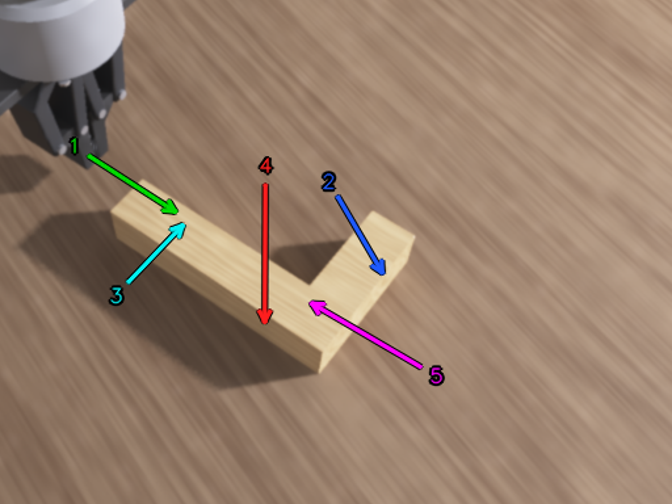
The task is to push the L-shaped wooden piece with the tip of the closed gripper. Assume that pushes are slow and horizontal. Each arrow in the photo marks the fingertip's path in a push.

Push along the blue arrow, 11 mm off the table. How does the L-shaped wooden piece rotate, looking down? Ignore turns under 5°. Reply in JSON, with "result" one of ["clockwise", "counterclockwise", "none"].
{"result": "clockwise"}

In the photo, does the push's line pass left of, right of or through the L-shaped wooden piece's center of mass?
Right of it

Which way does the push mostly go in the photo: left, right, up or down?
down
